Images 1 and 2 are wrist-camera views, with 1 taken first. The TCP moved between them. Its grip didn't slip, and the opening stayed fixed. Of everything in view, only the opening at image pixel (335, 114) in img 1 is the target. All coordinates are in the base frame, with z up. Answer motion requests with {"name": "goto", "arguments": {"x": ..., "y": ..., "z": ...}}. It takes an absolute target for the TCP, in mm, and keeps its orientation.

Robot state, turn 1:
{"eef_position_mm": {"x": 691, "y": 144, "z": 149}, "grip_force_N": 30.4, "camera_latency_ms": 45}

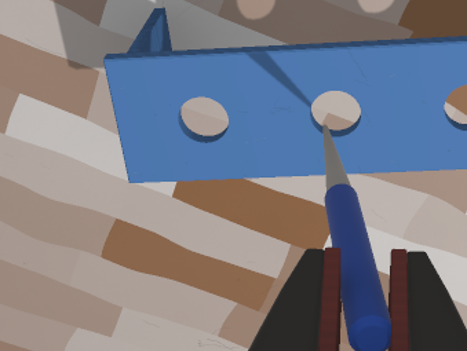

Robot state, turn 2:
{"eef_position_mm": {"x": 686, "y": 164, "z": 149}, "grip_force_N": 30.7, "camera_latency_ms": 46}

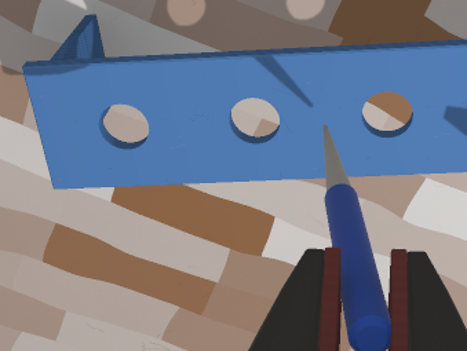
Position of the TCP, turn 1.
{"x": 691, "y": 144, "z": 149}
